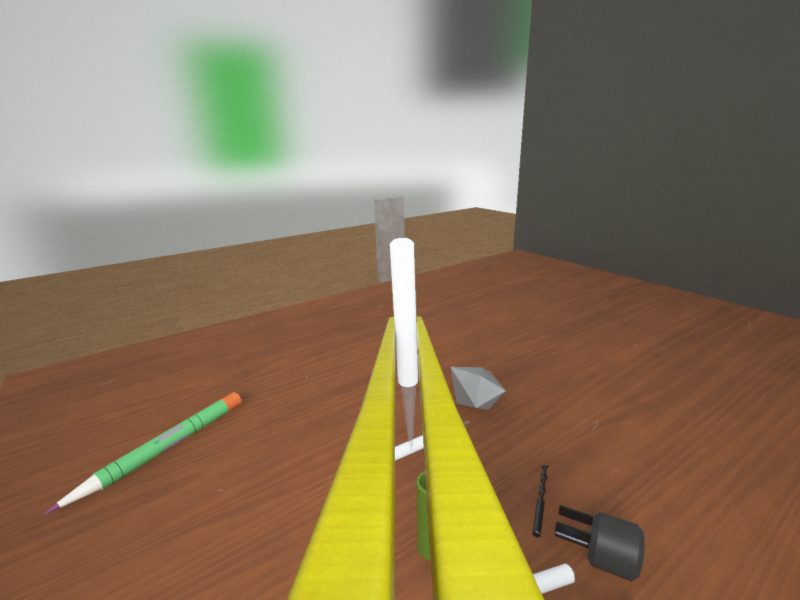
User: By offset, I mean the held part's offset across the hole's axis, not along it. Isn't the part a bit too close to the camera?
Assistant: Yes
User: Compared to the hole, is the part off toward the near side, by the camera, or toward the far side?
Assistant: Toward the near side, 9.5 mm.
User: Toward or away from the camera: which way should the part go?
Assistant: Away from the camera
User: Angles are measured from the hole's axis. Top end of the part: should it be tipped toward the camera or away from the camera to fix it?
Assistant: away
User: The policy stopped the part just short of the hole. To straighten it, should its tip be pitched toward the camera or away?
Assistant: Its tip should be pitched toward the camera.
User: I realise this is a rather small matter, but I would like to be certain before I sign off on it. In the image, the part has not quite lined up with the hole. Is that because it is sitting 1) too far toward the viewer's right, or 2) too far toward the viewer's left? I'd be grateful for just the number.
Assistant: 2
